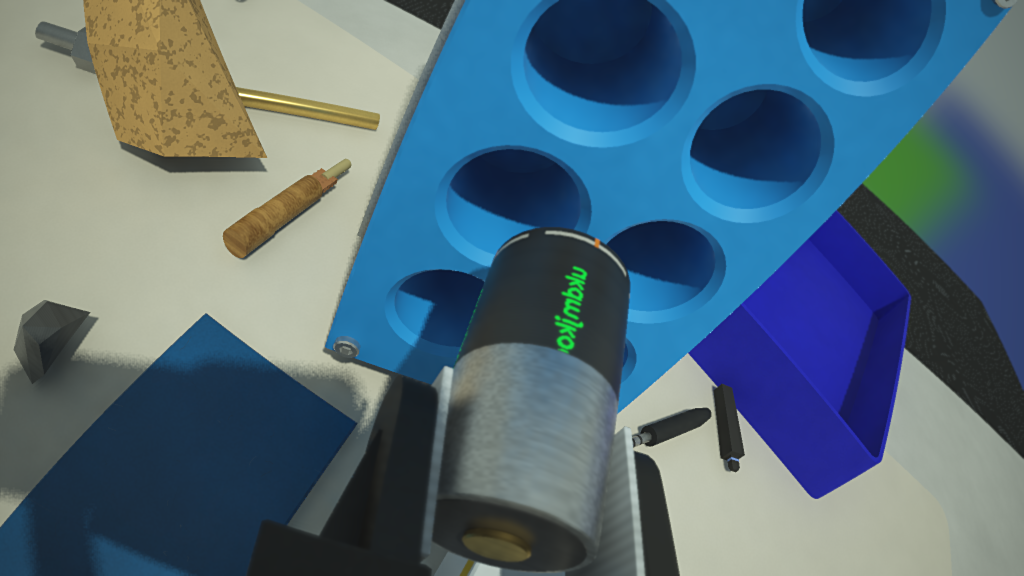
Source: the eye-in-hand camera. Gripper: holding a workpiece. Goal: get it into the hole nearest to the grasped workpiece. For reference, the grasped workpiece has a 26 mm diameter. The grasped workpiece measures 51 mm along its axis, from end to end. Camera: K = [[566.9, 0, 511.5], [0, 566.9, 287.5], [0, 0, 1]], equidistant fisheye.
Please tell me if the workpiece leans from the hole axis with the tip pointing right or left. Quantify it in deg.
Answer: 9° right
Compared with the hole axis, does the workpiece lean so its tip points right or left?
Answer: Right
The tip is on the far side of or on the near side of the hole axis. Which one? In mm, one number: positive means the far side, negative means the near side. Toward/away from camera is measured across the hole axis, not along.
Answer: +6
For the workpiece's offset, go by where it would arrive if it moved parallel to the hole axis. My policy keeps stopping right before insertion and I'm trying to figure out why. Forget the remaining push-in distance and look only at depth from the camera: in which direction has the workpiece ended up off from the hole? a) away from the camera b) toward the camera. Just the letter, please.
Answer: a
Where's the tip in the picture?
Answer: (560, 282)
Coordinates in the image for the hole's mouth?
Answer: (512, 213)
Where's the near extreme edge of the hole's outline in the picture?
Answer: (512, 154)
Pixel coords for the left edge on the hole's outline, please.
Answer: (444, 211)
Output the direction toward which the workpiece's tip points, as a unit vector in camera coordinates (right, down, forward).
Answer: [0.21, -0.68, 0.70]
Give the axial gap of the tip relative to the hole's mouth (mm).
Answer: 13
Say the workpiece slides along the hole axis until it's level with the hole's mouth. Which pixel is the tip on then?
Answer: (559, 238)
